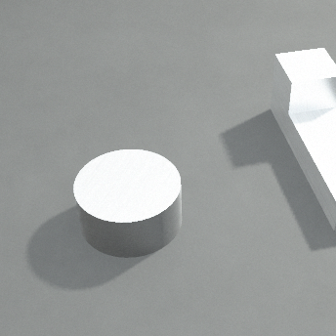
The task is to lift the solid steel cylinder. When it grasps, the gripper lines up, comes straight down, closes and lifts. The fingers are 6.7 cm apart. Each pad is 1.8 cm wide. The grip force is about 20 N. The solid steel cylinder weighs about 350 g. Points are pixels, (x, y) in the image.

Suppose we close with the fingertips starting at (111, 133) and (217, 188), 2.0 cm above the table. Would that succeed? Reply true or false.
false
